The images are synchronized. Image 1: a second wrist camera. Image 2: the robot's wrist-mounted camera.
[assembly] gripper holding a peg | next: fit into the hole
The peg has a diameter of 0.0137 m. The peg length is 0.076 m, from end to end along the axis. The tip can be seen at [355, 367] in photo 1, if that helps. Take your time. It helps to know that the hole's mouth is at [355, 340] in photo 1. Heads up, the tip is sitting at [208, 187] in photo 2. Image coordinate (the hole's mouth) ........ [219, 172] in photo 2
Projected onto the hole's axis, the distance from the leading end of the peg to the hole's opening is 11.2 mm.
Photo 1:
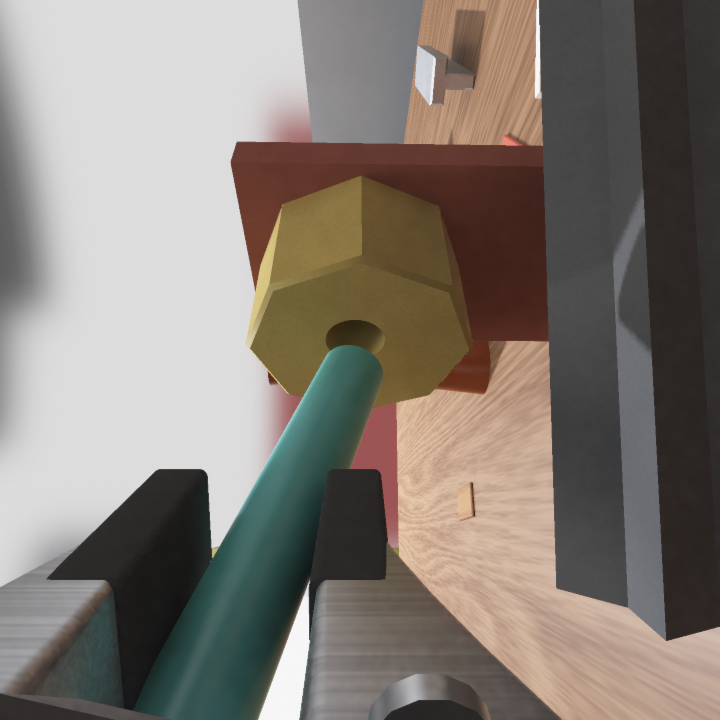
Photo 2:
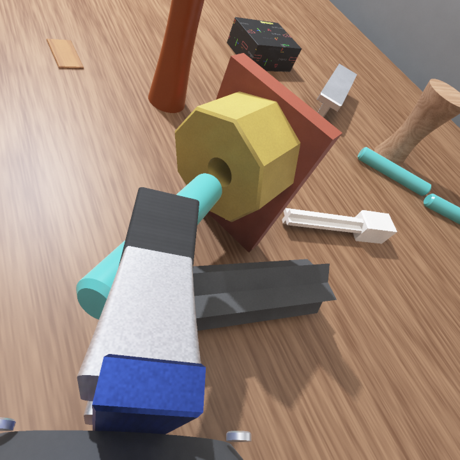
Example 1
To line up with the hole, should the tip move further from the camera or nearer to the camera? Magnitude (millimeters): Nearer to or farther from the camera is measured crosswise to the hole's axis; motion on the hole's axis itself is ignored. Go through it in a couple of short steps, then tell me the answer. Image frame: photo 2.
Photo 2: tip at [208, 187], hole at [219, 172]
Photo 1: tip at [355, 367], hole at [355, 340]
Let g be the gap along the axis, d the offset away from photo 2's camera, and s the offset downward in photo 2
s ≈ 3.2 mm
In photo 2 it looks 7.3 mm out along the axis: 0.74 g + 0.67 d - 0.01 s = 7.3
In photo 1 it looks 0.0 mm across the axis (right is positive): 0.9 d + 0.43 s = 0.0
Solving: g = 11.3 mm, d = -1.5 mm
Answer: Further, 1.5 mm
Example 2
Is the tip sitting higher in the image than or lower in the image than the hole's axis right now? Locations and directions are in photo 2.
Lower
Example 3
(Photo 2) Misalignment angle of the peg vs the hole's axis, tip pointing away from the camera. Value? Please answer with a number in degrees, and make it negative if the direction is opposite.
+20
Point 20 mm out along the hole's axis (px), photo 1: [354, 409]
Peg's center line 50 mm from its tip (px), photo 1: [265, 561]
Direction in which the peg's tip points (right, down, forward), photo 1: [0.25, -0.54, 0.80]
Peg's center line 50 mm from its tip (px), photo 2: [149, 248]
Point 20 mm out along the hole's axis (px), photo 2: [188, 189]
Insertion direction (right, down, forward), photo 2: [0.63, -0.48, 0.62]
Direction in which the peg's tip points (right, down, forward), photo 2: [0.31, -0.49, 0.82]
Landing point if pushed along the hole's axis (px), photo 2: [224, 177]
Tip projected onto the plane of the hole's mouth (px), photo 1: [355, 330]
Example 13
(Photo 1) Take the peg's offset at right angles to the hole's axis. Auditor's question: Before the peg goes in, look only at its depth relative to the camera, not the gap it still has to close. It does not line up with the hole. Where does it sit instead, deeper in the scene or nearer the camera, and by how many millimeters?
Nearer the camera, 3.5 mm
